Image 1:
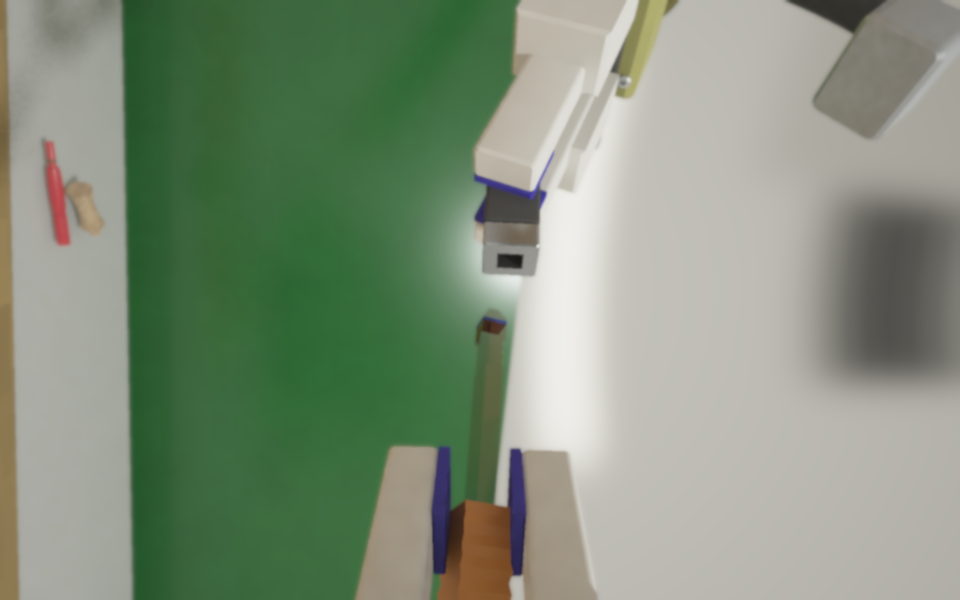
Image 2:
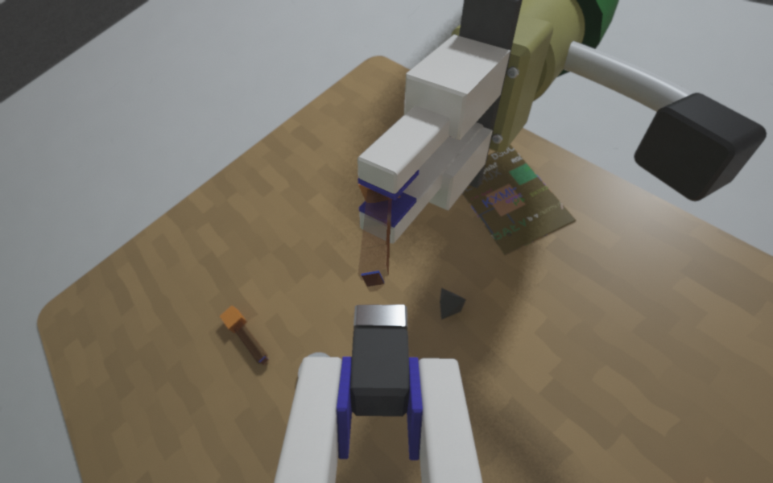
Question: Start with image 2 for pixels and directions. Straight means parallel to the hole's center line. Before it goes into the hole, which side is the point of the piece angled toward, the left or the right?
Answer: It's angled toward the left.
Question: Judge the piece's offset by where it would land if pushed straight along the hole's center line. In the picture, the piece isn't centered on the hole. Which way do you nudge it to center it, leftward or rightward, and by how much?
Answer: Rightward, 2.6 mm
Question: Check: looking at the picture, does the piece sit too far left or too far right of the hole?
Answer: Too far left
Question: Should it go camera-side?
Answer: Yes.
